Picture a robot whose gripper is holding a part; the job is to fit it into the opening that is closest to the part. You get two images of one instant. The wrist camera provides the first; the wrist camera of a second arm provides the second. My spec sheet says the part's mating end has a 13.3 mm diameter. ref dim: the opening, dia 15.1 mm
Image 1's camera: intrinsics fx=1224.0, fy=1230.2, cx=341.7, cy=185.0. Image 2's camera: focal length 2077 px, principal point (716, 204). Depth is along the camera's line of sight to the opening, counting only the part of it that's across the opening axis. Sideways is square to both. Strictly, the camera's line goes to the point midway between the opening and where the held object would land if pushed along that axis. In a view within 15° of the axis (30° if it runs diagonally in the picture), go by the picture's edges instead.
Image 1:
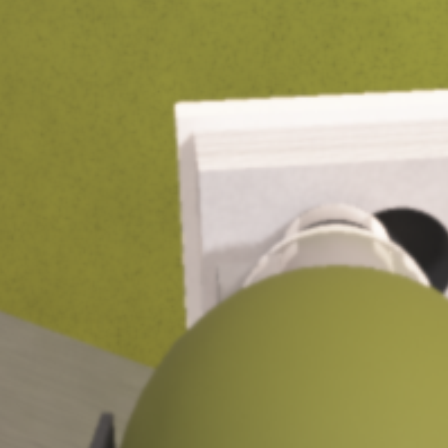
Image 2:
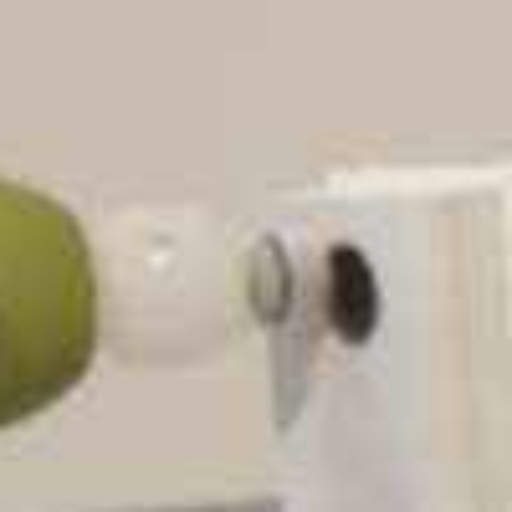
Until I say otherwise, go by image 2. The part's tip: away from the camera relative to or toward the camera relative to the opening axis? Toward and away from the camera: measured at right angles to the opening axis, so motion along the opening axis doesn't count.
away

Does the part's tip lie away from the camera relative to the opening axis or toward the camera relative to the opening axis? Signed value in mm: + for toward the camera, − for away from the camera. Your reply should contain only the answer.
-7.4

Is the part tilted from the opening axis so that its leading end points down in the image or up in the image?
down

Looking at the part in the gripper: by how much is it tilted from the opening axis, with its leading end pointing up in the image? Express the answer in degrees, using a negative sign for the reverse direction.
-4

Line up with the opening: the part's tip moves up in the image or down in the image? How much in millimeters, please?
down, 3.2 mm

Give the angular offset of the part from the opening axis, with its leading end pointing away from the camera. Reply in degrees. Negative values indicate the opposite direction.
-8

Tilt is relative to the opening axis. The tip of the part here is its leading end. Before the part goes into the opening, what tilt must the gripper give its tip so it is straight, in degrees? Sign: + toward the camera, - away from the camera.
-8°
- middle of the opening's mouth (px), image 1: (396, 264)
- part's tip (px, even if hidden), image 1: (335, 254)
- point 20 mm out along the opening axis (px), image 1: (433, 344)
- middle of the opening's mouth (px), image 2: (349, 294)
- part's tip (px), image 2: (311, 276)
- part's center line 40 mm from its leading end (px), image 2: (25, 299)
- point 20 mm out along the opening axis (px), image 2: (222, 314)
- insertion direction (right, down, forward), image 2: [0.73, -0.10, 0.68]
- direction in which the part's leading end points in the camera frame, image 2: [0.82, -0.05, 0.57]
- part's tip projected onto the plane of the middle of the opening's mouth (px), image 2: (318, 275)
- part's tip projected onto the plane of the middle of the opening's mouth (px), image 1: (334, 250)

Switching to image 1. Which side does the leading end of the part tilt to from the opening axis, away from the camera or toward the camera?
away

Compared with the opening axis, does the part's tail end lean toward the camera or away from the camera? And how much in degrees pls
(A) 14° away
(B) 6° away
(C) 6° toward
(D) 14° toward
C
